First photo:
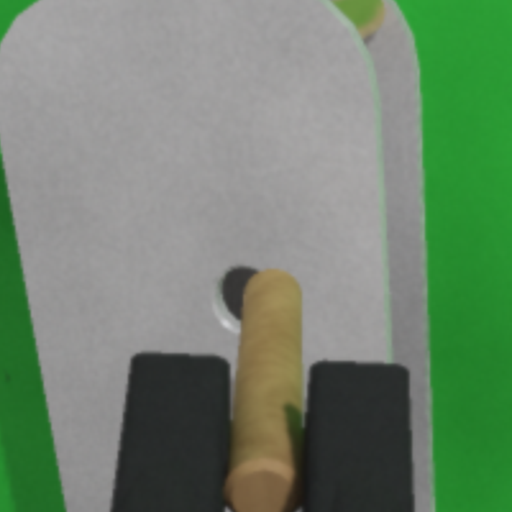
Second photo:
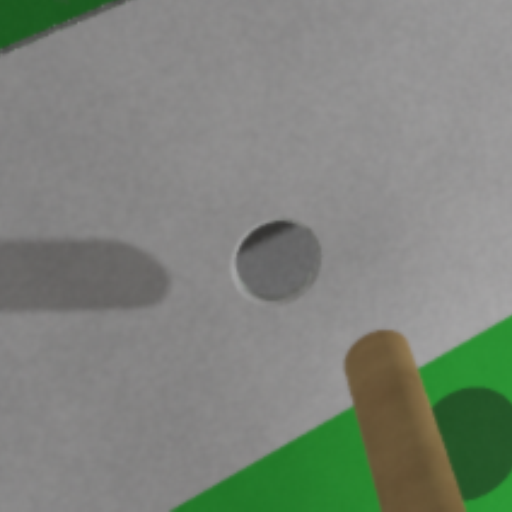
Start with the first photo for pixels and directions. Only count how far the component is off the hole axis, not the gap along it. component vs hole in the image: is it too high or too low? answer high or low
high

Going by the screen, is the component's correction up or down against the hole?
The correction is down on the screen.

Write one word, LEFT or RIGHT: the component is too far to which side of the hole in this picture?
RIGHT

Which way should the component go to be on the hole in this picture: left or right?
left

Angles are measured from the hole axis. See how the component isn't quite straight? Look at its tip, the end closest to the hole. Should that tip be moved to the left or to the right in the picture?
Right

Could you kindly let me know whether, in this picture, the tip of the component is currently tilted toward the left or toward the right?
The tip is tilted toward the left.

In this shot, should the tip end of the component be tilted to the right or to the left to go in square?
It should be tilted to the right.
